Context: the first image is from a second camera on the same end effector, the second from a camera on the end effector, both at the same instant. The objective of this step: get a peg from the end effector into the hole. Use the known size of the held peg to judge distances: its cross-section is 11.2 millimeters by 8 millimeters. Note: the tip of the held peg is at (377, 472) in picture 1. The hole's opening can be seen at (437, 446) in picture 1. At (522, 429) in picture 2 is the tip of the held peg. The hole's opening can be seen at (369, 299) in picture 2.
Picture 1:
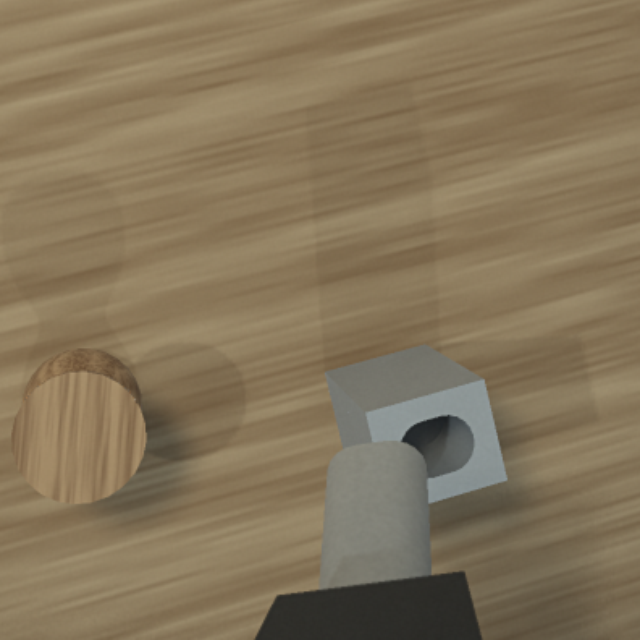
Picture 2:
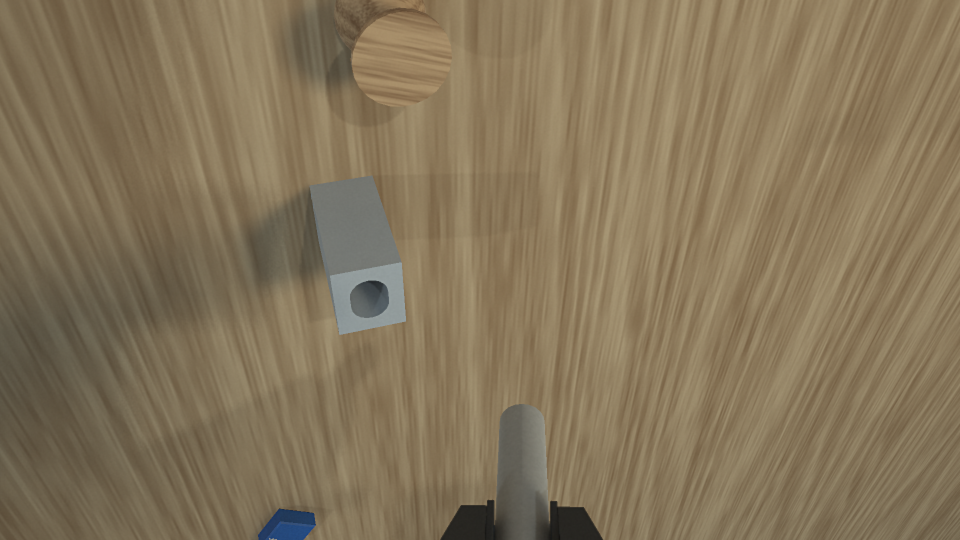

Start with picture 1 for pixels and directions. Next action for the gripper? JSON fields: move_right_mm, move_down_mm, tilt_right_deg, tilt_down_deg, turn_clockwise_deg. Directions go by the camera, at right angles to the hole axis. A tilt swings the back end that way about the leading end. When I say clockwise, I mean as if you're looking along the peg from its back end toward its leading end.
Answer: {"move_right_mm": 23.8, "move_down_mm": 12.6, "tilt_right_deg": 12, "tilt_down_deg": -23, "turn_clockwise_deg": 0}
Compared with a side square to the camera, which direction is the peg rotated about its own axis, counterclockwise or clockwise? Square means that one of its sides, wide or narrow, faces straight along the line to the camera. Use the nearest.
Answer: Counterclockwise
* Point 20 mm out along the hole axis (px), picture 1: (473, 478)
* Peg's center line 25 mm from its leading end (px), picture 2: (522, 532)
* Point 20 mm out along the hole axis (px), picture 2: (385, 357)
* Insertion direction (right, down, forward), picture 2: [-0.29, -0.64, 0.72]
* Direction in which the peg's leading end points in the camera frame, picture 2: [0.05, -0.41, 0.91]
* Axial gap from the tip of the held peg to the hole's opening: 61.6 mm
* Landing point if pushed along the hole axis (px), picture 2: (436, 223)
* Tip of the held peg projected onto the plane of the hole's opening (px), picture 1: (293, 374)
